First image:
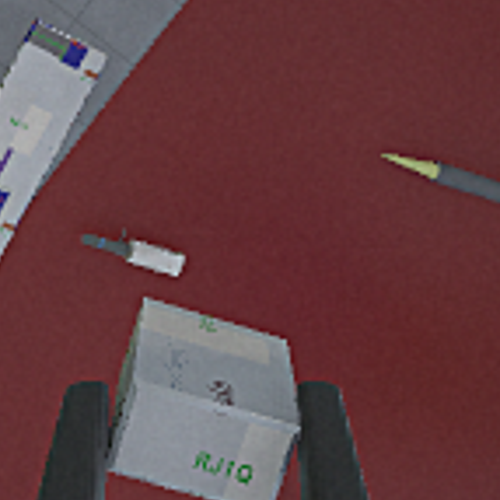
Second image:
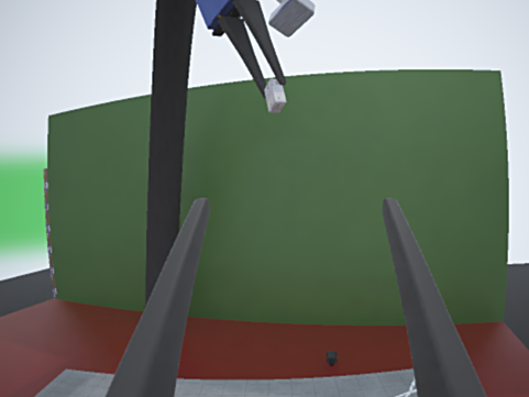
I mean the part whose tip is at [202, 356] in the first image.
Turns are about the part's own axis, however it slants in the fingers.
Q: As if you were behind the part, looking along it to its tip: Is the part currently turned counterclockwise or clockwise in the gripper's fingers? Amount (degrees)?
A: 18° clockwise
